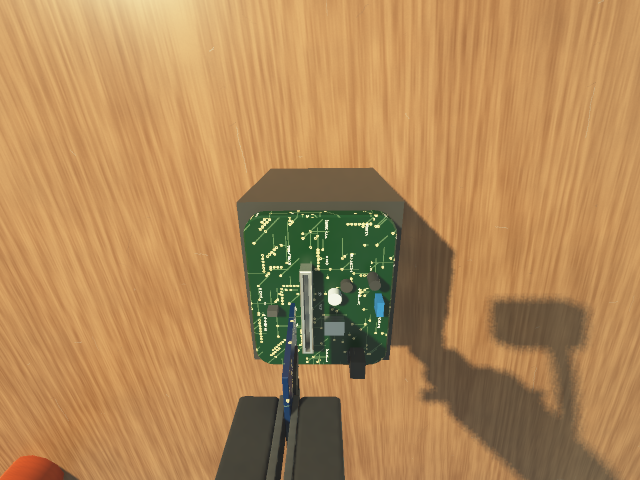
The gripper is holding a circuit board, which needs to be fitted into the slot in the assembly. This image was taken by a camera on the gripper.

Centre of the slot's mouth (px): [306, 315]
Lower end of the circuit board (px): [294, 345]
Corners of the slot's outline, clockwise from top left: [302, 274], [308, 274], [310, 352], [305, 351]
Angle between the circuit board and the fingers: 3°
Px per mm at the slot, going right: 2.5
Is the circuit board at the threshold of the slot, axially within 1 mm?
No
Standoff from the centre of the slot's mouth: 12 mm
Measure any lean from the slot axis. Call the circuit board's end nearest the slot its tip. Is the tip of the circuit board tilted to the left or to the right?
The tip is tilted to the left.
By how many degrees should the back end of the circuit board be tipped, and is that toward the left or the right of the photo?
2°, toward the left.
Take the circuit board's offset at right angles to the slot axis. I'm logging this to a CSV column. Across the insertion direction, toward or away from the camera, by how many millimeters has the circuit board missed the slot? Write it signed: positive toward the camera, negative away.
-5
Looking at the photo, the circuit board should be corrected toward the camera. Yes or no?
Yes
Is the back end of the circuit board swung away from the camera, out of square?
No
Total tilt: 3°
